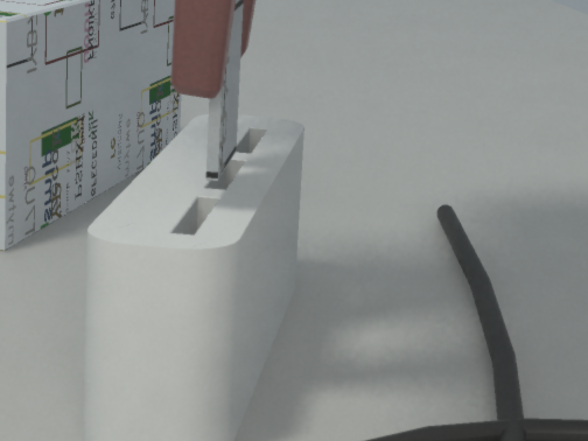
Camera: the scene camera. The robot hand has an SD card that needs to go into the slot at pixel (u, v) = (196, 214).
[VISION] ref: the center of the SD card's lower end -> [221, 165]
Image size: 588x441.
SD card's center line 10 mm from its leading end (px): [224, 112]
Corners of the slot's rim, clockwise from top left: [198, 195], [219, 197], [193, 234], [170, 232]
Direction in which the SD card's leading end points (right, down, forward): [-0.10, 0.96, 0.26]
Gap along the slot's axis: 5 mm
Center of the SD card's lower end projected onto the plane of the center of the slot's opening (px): [220, 191]
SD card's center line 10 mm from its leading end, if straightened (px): [224, 112]

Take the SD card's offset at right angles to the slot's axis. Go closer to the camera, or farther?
Closer.

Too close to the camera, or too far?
Too far.

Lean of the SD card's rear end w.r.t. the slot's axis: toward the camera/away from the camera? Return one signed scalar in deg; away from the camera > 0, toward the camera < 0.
0

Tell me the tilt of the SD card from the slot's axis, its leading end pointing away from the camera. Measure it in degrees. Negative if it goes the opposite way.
0

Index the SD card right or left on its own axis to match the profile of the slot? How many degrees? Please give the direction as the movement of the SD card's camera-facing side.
1° left
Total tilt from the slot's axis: 0°
